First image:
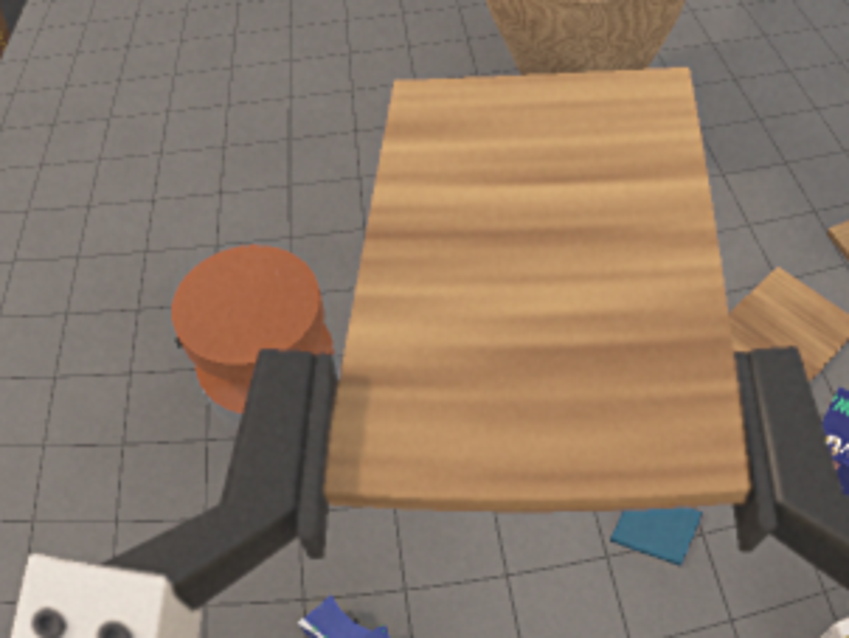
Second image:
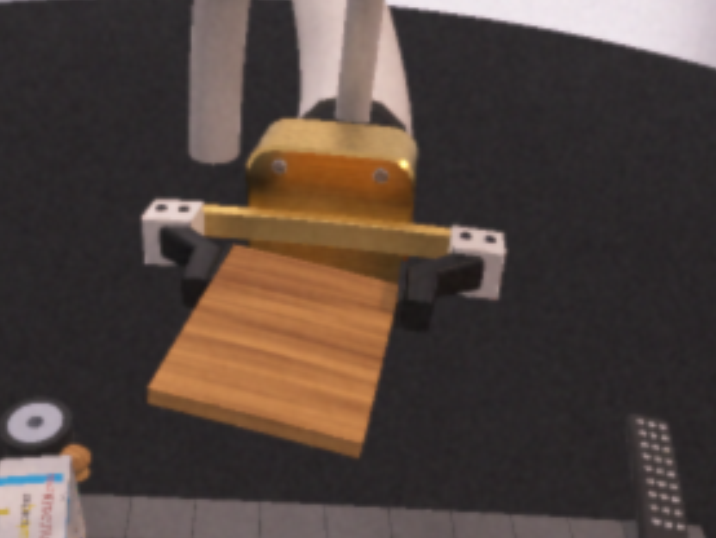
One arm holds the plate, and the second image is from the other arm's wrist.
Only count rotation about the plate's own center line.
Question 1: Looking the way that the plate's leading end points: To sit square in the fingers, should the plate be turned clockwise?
yes

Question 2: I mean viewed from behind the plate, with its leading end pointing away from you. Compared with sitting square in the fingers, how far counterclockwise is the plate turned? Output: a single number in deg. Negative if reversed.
7

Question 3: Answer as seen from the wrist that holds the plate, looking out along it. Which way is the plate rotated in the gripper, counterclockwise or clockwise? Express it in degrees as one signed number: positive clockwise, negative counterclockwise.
-7
